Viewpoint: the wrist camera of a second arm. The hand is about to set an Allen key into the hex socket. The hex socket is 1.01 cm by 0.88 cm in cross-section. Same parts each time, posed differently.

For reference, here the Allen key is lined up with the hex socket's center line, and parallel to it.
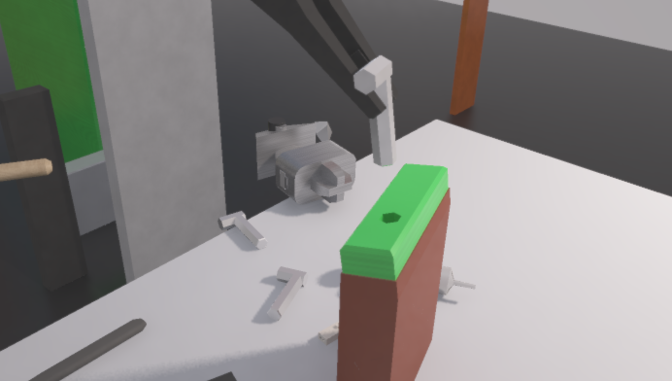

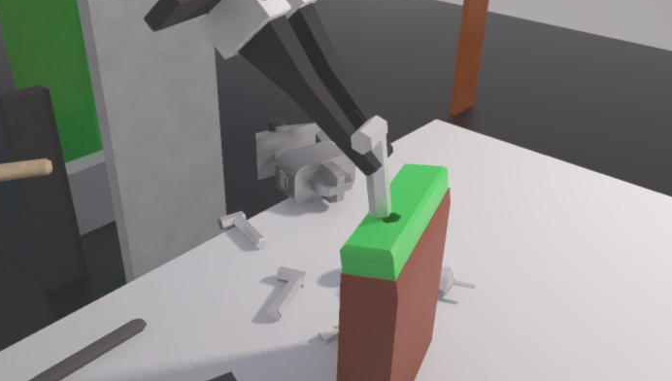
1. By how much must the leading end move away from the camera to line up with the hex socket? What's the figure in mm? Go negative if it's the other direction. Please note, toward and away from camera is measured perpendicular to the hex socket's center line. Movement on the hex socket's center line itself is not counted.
-2.3
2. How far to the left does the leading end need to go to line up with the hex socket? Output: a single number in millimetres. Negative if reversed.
-3.9
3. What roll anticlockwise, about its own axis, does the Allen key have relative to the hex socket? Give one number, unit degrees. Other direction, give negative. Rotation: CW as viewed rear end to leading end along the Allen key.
0
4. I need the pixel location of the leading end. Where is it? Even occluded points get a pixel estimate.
(380, 214)
